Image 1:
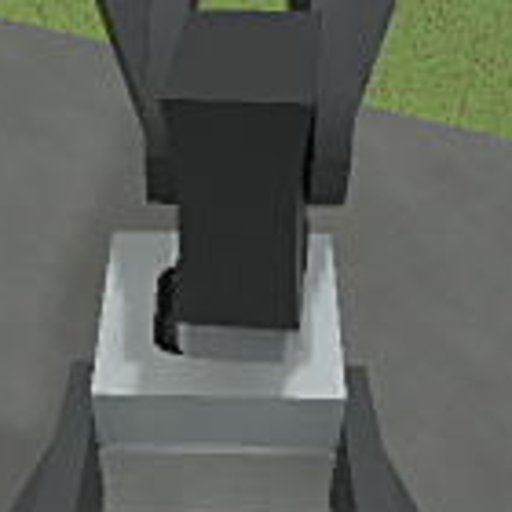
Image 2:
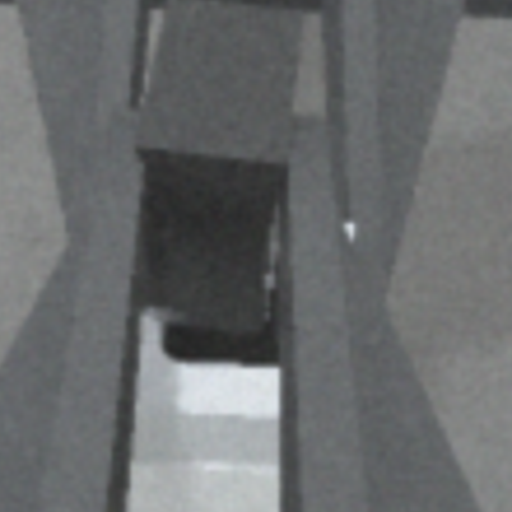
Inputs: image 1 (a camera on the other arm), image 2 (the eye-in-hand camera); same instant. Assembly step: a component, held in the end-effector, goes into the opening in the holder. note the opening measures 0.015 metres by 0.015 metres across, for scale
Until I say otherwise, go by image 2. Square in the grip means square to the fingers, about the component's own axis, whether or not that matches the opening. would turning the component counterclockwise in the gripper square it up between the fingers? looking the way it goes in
yes
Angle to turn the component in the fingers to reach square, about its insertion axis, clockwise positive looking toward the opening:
-6°
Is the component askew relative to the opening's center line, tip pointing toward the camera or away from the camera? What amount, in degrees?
6° away
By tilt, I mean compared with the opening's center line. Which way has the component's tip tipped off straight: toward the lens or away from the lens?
Away from the lens, by 6°.
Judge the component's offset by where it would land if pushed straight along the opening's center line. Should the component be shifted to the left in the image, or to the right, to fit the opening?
It should be shifted to the right.
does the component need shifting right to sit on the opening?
yes
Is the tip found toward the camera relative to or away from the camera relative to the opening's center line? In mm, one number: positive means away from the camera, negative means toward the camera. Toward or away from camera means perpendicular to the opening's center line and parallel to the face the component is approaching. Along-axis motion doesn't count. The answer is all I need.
3.5
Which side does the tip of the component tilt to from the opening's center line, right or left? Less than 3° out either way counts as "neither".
neither
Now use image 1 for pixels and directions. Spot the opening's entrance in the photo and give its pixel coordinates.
[219, 308]
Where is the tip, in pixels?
[242, 324]
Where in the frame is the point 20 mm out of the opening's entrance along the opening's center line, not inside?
[222, 161]
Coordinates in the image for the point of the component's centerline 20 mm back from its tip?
[245, 164]
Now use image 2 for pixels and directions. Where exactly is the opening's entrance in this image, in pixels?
[232, 310]
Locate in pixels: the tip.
[209, 279]
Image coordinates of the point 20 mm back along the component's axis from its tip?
[217, 157]
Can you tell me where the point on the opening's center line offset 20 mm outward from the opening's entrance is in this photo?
[239, 175]
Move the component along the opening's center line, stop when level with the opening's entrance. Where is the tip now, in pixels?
[209, 284]
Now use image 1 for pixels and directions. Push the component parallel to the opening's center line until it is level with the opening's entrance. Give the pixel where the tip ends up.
[242, 330]
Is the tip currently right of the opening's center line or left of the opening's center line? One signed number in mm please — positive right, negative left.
2.7
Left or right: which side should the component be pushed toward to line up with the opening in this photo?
left
